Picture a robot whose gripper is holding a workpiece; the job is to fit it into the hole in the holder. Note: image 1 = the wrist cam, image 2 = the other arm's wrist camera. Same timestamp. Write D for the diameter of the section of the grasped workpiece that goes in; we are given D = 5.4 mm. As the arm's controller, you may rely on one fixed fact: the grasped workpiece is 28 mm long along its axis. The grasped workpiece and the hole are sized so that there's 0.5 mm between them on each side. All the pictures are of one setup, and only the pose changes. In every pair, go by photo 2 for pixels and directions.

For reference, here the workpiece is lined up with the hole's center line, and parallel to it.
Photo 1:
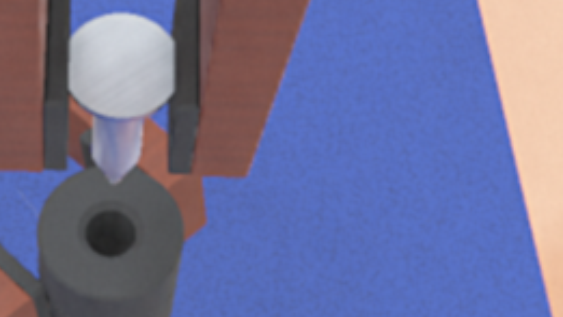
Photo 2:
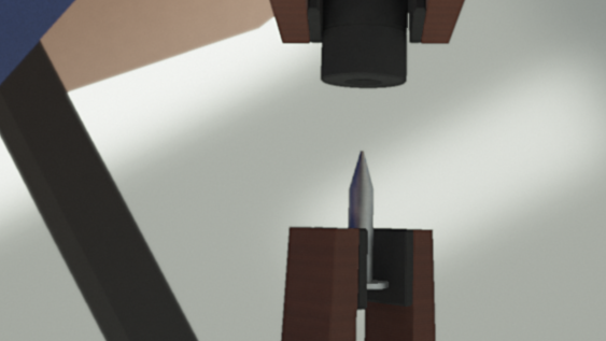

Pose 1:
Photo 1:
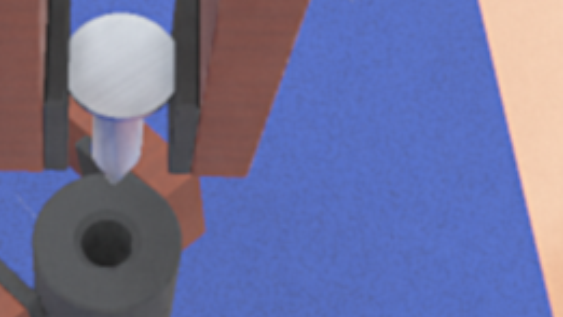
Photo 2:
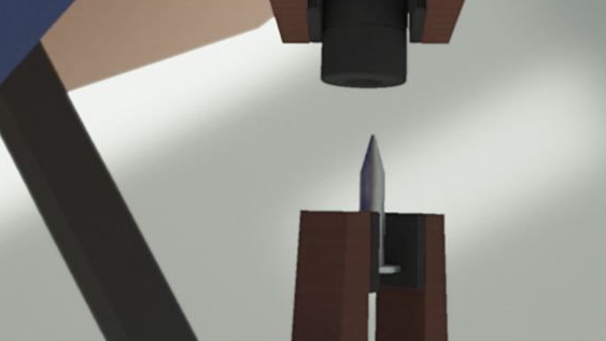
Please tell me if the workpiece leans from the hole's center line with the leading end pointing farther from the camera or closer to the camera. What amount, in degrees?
0°
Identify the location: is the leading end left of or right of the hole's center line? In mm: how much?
Right, 2 mm
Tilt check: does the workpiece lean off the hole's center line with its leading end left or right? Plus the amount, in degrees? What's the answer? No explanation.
0°
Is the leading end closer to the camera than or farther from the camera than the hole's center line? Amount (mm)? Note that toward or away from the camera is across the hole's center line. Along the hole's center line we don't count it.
Closer, 2 mm
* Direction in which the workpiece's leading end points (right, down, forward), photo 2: [0.02, -0.99, 0.17]

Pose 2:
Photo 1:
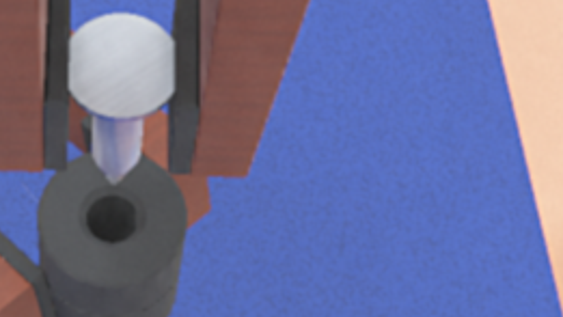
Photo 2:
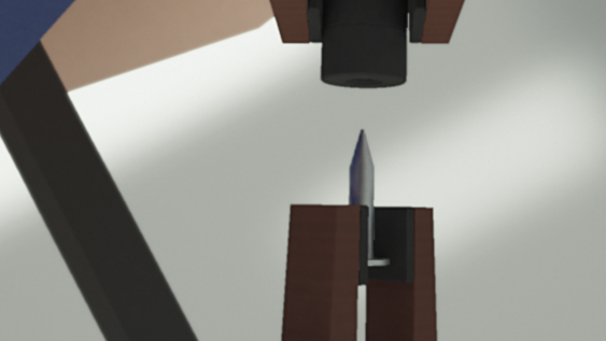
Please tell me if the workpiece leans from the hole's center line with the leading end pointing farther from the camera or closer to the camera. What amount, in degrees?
0°
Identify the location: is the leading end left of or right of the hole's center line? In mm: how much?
0 mm
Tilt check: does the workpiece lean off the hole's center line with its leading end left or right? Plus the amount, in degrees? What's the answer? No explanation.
0°
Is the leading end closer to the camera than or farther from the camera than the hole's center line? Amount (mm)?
0 mm
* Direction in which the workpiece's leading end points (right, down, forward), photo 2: [0.02, -0.99, 0.16]
